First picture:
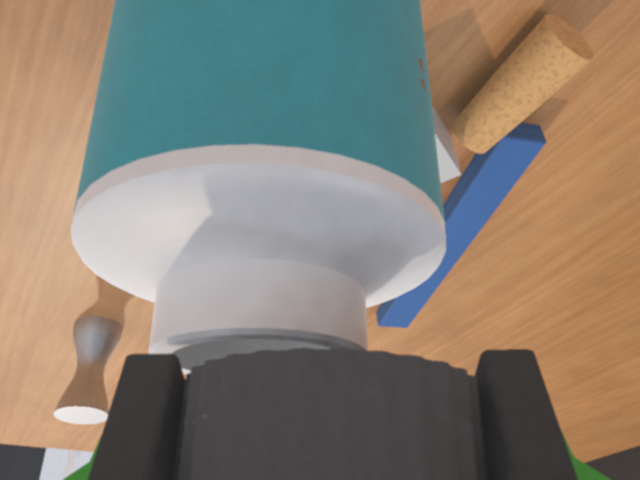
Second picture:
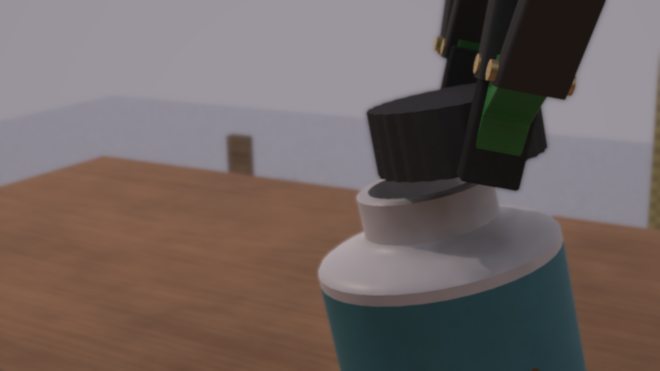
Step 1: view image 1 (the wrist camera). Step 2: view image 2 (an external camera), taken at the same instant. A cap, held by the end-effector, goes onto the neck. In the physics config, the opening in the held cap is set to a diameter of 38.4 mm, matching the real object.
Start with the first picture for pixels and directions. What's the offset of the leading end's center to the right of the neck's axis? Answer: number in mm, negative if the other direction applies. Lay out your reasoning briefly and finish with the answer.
Leading end at (331, 386), neck at (260, 361)
Gap along the axis ≈ 6.1 mm
Pushed straight on, it lands at (330, 347)
Its miss has a component of 70.1 px right
Scale that way ≈ 5.98 px/mm
Offset = 70.1 / 5.98 = 11.7 mm
Final answer: 11.7
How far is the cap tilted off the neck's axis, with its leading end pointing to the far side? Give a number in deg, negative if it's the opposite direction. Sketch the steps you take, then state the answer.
Leading end at (331, 386)
10 mm back along its center line: (330, 455)
If it were straight, that would be at (332, 455)
The difference has a component of 0.2 px to the near side
At about 0.65 px/mm, that's 0.2 / 0.65 = 0.3 mm
Its tail end leans asin(0.3 / 10) = 2° that way, so its leading end points to the far side
Final answer: 2
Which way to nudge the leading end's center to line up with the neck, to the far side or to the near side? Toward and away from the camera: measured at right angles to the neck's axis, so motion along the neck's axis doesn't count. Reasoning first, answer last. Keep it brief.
The first picture: leading end at (331, 386), neck at (260, 361)
The second picture: leading end at (461, 160), neck at (423, 181)
Let g be the gap along the axis, d the offset away from the first picture's camera, and s the offset to the right in the first picture
s ≈ 11.7 mm
In the first picture it looks 3.5 mm out along the axis: 0.98 g + 0.22 d - 0.01 s = 3.5
In the second picture it looks 10.8 mm across the axis (right is positive): -1.0 d + 0.01 s = 10.8
Solving: g = 6.1 mm, d = -10.7 mm
Final answer: far side
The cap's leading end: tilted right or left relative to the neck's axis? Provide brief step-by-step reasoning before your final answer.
Leading end at (331, 386)
10 mm back along its center line: (330, 455)
If it were straight, that would be at (332, 455)
The difference has a component of 2.4 px left
At about 6.79 px/mm, that's 2.4 / 6.79 = 0.4 mm
Its tail end leans asin(0.4 / 10) = 2° that way, so its leading end points right
Final answer: right
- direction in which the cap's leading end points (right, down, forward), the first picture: [0.03, -0.90, 0.44]
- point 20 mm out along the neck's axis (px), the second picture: (408, 110)
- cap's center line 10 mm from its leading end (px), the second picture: (455, 122)
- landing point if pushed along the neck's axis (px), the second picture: (466, 182)
